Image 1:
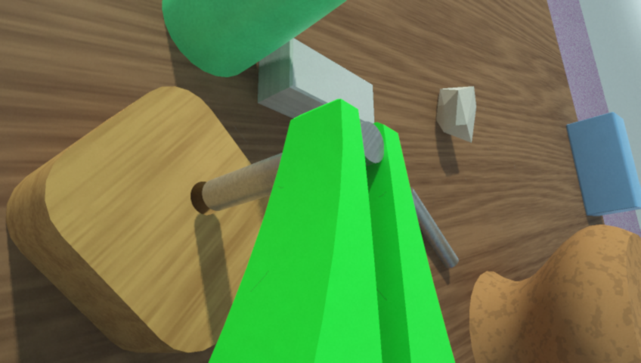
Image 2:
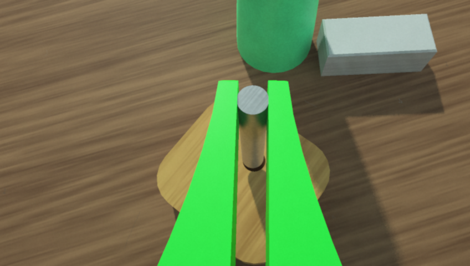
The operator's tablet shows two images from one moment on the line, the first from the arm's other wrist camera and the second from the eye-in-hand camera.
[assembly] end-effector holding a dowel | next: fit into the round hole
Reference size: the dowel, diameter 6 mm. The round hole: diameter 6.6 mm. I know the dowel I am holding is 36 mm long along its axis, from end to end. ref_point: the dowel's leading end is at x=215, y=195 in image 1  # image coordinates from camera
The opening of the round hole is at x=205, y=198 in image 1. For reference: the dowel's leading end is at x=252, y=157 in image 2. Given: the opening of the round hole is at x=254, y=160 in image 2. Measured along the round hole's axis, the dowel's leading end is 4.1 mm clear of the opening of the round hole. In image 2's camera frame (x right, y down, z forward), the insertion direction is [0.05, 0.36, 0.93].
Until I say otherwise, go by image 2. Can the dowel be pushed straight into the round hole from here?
Yes. It's lined up and straight, so guide it straight in.
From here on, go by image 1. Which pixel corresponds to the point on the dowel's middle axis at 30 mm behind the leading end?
x=337, y=153
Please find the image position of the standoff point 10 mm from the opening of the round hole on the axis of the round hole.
x=237, y=186
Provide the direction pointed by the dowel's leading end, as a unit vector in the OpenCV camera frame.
[-0.73, 0.22, 0.64]
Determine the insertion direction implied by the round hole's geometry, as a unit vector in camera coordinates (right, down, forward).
[-0.73, 0.22, 0.64]
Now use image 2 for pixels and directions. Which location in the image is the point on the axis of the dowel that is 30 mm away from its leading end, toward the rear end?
x=252, y=113
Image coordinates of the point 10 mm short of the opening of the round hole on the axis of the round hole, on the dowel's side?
x=254, y=149
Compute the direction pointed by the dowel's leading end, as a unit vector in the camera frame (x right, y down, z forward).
[0.05, 0.36, 0.93]
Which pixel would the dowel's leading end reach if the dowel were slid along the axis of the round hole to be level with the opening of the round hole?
x=252, y=161
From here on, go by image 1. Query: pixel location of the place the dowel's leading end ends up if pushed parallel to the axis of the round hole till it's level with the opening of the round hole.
x=203, y=199
